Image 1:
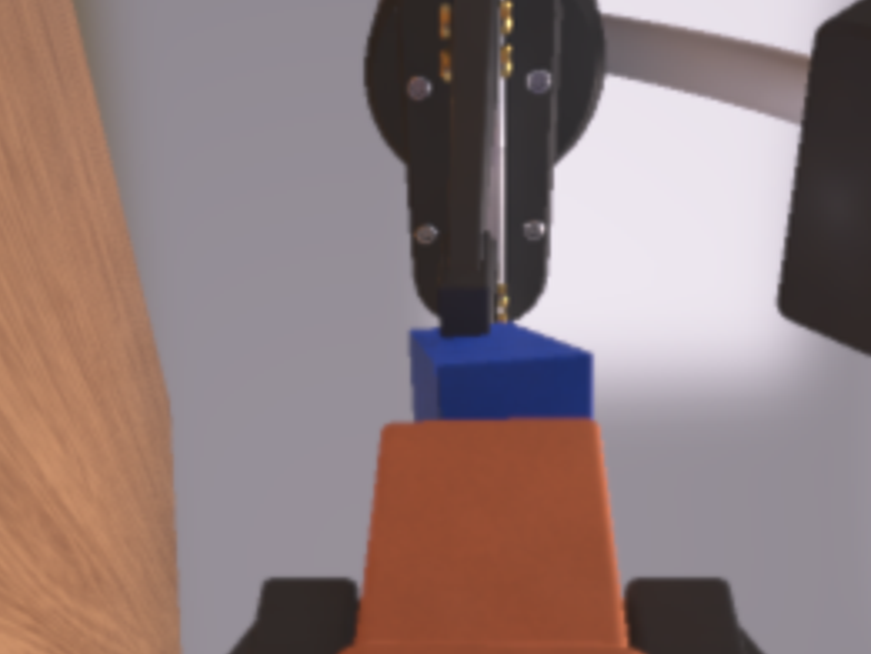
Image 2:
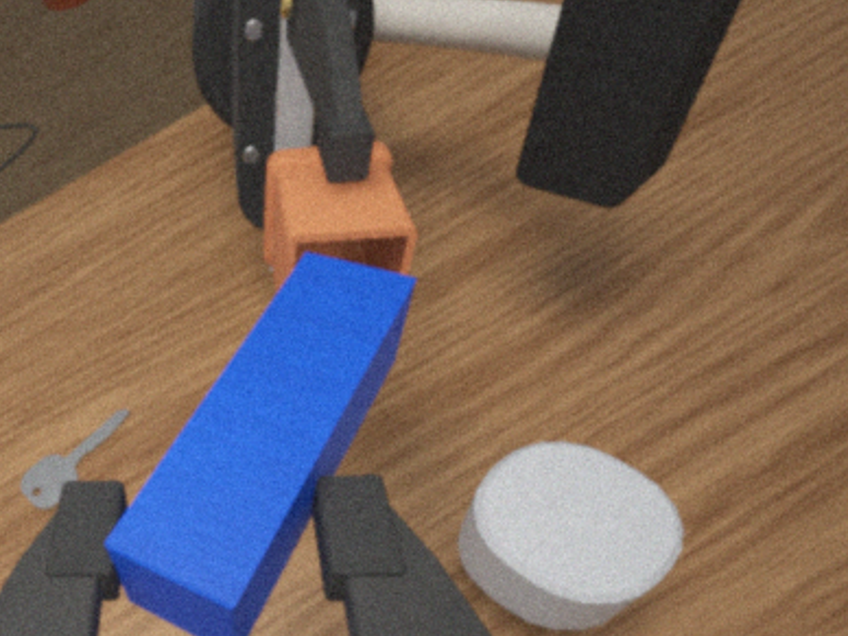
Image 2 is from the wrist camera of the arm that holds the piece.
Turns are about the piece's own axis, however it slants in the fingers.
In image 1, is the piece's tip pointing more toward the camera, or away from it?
toward
